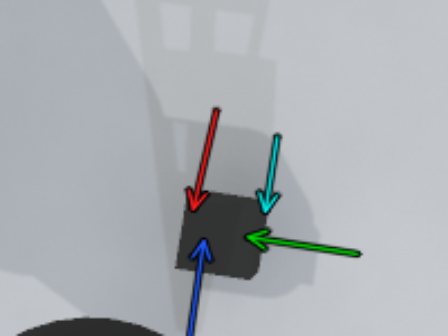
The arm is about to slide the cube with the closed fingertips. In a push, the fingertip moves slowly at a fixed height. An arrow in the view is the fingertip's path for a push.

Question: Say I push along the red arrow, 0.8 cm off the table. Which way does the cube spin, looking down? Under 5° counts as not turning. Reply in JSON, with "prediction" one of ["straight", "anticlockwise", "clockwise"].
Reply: {"prediction": "anticlockwise"}

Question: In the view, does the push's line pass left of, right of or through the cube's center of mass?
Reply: Left of it

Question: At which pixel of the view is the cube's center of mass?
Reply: (223, 233)

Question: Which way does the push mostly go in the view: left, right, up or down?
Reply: down

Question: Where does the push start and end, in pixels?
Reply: From (216, 110) to (193, 209)
